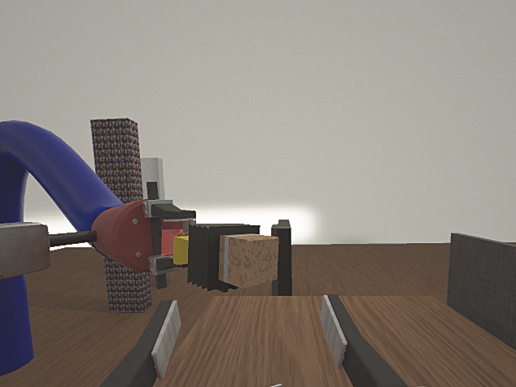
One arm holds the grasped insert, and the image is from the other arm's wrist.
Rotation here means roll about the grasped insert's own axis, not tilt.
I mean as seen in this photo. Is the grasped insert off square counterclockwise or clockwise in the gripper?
clockwise
